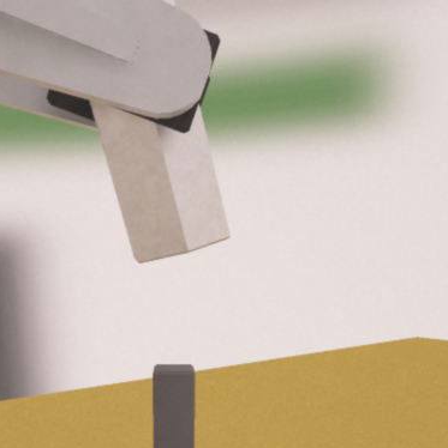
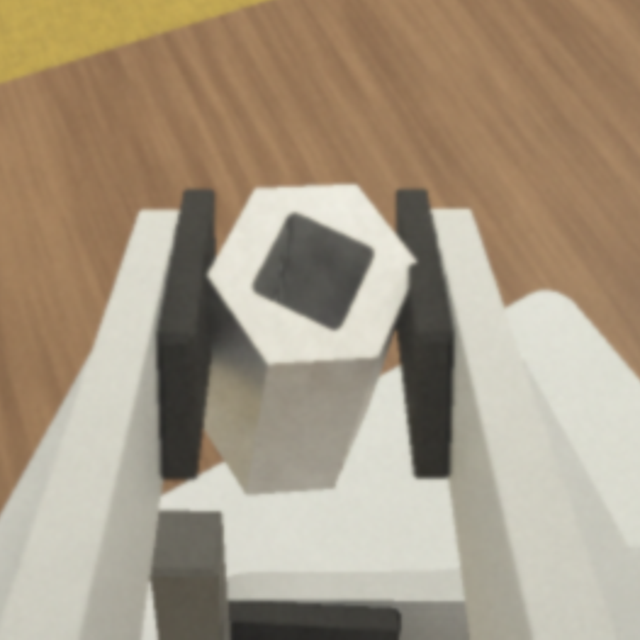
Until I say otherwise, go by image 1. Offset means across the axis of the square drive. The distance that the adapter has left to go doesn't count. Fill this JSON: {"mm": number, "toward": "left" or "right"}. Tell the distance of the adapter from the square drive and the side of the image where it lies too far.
{"mm": 1.0, "toward": "right"}
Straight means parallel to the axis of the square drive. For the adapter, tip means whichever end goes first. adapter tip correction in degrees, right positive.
-15
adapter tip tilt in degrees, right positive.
15
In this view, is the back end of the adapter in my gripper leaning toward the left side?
Yes
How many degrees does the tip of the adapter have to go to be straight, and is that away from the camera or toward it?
5°, toward the camera
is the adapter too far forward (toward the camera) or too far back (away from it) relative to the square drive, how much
too far forward, 9.2 mm
